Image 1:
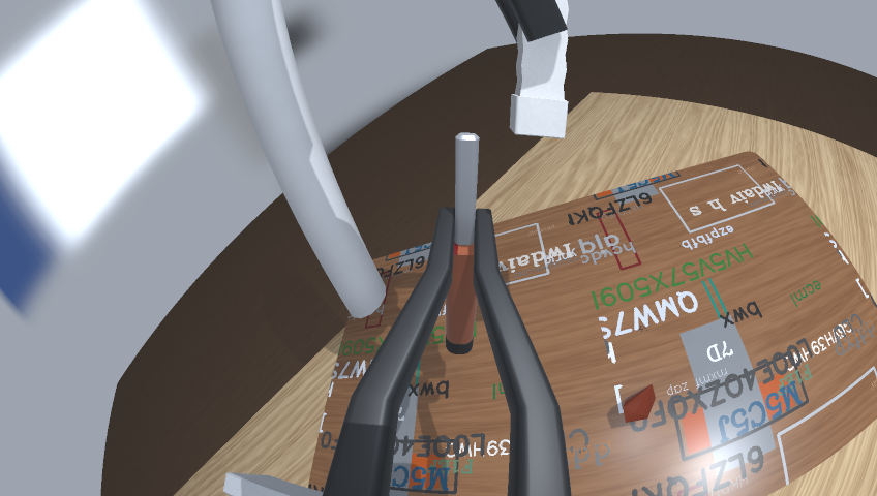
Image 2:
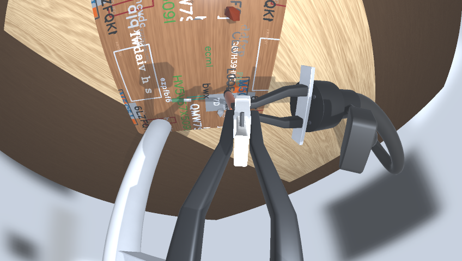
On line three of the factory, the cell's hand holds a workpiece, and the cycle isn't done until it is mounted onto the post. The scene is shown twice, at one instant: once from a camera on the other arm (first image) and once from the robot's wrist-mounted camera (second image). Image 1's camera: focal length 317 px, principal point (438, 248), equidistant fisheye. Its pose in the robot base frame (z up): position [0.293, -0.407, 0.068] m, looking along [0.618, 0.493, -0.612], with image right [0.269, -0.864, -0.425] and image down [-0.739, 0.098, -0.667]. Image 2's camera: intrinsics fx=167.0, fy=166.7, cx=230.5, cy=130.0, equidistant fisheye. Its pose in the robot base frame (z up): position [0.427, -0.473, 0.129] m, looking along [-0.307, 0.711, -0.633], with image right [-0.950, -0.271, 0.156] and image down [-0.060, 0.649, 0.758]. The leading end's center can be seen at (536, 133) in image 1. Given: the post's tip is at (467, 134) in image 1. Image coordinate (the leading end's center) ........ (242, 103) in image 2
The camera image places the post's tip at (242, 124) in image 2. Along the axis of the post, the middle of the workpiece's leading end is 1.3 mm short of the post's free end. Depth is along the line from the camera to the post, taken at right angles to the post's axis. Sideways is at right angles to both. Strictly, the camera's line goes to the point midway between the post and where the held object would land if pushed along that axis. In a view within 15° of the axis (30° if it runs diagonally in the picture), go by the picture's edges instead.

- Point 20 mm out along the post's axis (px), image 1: (468, 66)
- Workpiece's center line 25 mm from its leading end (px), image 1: (541, 47)
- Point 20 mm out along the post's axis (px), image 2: (247, 135)
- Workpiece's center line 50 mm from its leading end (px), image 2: (241, 129)
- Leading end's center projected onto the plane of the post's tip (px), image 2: (242, 103)
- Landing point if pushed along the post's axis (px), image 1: (535, 137)
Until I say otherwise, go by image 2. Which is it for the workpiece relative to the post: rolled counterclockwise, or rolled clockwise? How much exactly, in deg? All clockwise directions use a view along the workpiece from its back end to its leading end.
0 degrees
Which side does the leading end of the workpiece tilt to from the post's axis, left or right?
Right
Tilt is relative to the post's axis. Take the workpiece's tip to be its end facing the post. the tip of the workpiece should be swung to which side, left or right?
left
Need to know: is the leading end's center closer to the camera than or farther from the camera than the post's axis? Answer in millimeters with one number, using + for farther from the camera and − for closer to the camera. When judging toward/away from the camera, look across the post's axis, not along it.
-17.7
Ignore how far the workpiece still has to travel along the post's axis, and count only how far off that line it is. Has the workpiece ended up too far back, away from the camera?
No
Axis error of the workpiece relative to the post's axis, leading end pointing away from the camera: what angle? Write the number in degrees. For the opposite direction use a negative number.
6
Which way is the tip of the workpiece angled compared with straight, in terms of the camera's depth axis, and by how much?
Away from the camera, 6°
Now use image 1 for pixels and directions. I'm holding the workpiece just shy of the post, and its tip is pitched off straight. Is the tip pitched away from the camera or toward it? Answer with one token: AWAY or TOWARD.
TOWARD
